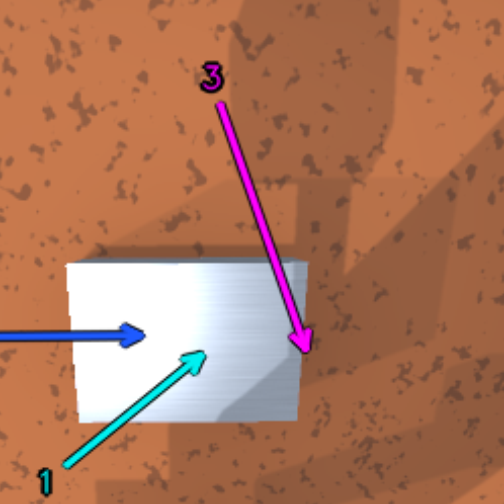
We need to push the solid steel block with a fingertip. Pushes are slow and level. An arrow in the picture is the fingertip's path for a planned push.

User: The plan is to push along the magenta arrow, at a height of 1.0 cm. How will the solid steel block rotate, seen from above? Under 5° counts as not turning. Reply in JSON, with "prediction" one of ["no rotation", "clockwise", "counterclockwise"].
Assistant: {"prediction": "clockwise"}
